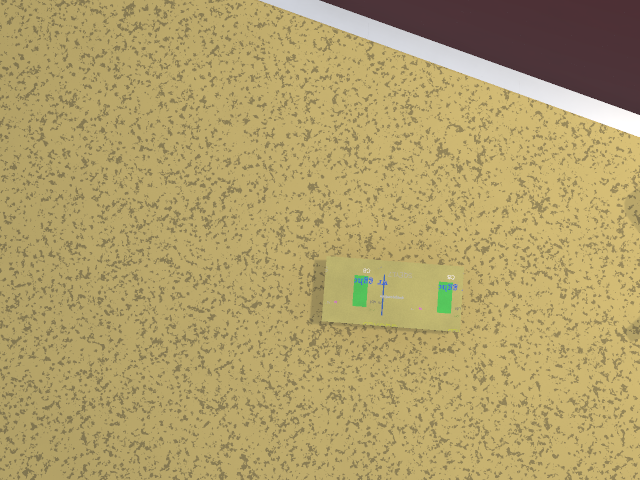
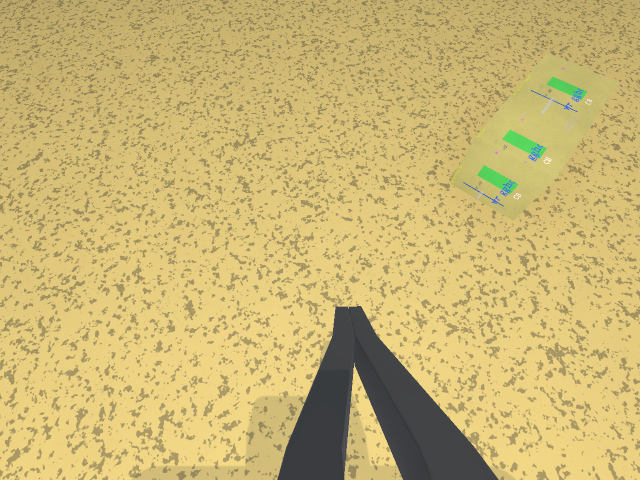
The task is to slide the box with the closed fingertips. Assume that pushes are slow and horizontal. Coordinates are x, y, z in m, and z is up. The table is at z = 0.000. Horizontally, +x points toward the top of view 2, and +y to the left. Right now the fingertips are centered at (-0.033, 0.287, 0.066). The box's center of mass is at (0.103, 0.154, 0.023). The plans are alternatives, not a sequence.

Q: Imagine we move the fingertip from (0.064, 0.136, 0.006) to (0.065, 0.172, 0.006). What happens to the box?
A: It slides, and turns clockwise by about 15° (seen from above).

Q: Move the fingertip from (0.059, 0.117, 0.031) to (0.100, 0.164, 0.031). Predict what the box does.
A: It slides, and turns clockwise by about 25° (seen from above).

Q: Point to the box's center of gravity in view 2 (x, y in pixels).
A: (530, 135)

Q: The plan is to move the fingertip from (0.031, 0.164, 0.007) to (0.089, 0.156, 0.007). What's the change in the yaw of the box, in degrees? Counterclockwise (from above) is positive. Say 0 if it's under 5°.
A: -19

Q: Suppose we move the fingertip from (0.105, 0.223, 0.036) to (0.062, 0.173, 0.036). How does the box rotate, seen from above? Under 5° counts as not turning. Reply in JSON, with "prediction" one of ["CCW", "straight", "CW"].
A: {"prediction": "CCW"}

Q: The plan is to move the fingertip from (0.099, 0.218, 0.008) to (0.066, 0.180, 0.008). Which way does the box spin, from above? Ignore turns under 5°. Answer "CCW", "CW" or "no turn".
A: CCW

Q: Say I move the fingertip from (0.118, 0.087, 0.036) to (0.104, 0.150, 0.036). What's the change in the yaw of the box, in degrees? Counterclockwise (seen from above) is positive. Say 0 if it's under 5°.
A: 18

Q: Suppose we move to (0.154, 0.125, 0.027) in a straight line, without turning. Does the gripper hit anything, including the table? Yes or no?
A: Yes

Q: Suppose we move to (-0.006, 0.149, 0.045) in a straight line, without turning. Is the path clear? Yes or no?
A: Yes

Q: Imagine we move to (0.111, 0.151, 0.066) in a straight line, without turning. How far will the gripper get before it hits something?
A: All the way
